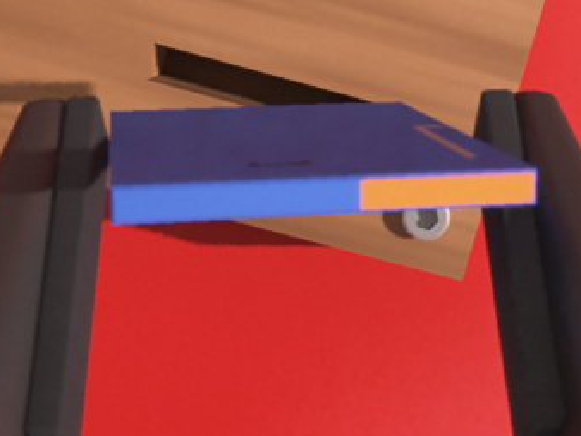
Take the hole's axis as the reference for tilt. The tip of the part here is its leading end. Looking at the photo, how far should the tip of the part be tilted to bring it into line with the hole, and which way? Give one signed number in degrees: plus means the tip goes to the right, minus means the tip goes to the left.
9°

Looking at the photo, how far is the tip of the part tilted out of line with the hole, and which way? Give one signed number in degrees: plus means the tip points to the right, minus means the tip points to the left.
-9°

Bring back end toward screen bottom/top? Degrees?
Toward screen top, 3°

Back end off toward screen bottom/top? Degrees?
Toward screen bottom, 3°

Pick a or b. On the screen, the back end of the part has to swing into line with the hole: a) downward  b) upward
b

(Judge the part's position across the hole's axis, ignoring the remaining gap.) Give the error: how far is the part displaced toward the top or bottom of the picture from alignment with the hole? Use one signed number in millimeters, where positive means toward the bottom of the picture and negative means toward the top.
+0.7 mm

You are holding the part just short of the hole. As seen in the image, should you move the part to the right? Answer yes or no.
Yes

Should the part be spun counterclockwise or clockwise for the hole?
Clockwise

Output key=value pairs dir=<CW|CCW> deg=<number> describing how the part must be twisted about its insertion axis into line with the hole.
dir=CW deg=16

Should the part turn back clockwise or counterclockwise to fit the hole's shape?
clockwise
